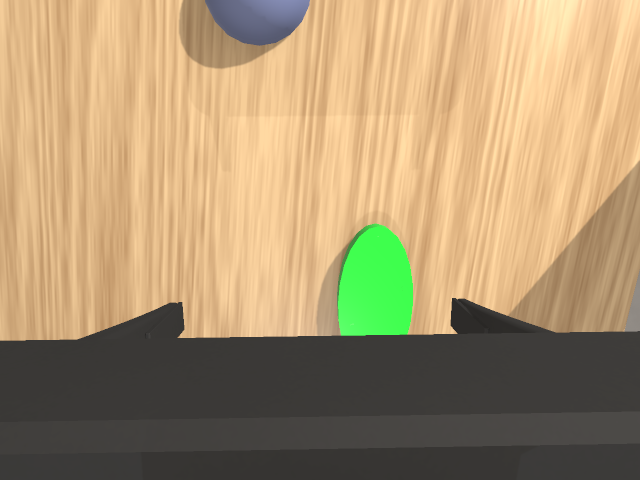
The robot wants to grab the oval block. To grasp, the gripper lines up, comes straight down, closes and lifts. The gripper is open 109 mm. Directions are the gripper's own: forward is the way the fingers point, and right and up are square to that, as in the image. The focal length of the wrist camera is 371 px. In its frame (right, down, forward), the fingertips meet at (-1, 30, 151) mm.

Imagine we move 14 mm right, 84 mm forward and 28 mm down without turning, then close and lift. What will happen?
The fingers miss it, and close on air.

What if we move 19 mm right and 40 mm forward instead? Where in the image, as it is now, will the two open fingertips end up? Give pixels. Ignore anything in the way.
(247, 285) and (459, 283)

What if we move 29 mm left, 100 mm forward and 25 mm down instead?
(194, 296) and (354, 294)
